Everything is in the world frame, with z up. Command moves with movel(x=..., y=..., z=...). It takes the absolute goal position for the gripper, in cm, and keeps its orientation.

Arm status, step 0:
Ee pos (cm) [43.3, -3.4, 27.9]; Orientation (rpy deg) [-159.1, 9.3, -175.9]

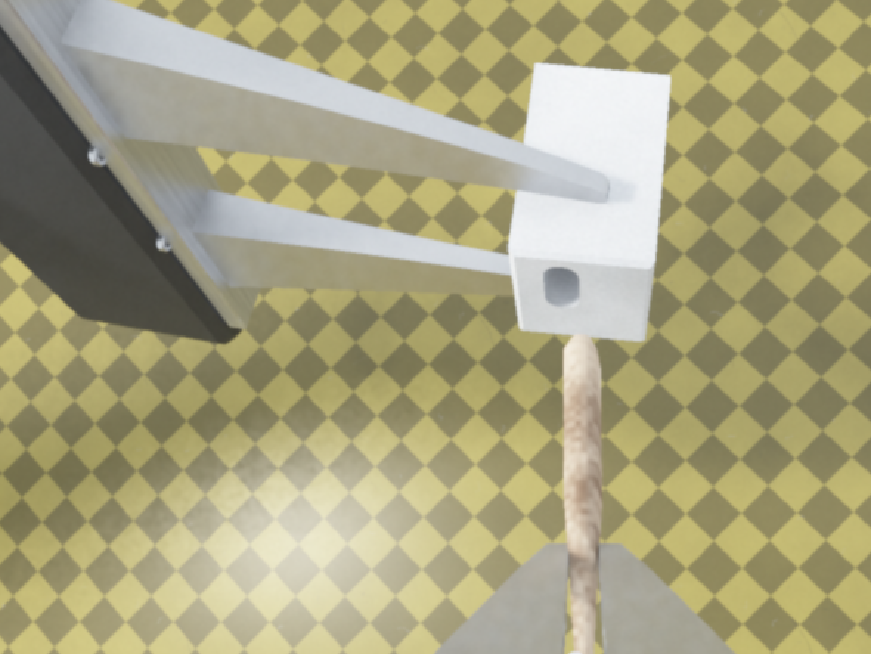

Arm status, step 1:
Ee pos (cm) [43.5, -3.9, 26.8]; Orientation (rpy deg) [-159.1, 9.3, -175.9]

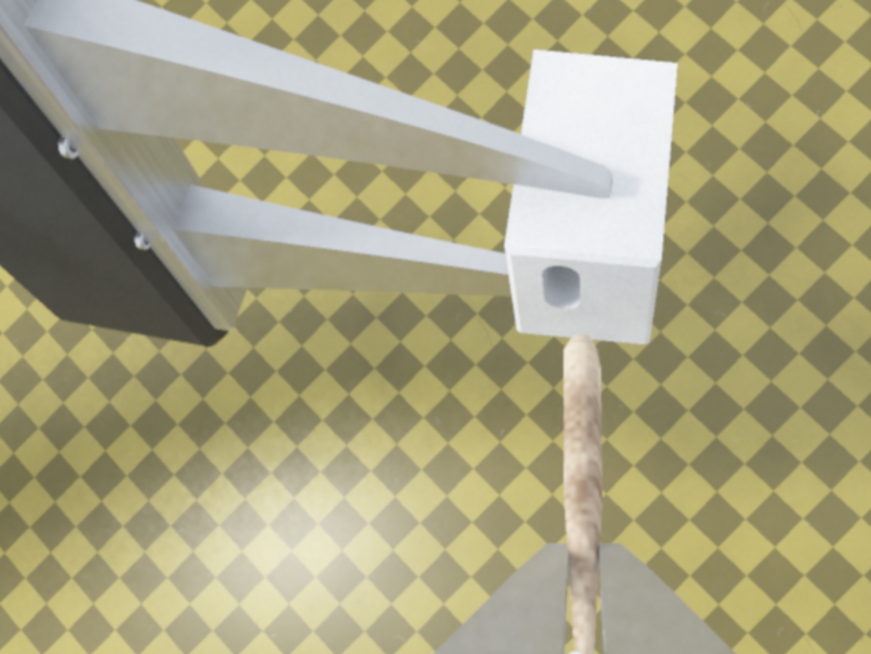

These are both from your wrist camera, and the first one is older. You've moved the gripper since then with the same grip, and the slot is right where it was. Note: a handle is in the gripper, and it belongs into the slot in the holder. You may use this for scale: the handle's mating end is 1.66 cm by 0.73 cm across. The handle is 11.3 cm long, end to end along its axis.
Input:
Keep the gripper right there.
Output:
movel(x=43.5, y=-3.9, z=26.8)
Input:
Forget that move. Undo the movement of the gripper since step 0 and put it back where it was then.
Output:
movel(x=43.3, y=-3.4, z=27.9)
